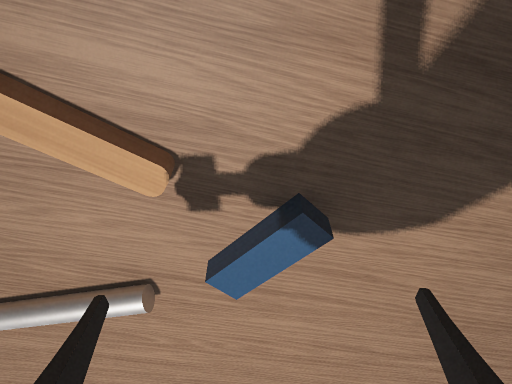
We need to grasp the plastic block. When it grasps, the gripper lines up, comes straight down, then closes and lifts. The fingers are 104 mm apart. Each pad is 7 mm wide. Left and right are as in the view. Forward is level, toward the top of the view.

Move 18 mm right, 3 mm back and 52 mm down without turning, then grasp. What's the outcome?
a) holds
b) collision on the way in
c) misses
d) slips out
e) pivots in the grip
d

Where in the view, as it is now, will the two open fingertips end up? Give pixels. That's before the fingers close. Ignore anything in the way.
(187, 207) and (407, 202)

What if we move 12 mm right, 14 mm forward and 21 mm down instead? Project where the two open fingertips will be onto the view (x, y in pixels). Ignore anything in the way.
(150, 227) and (438, 220)
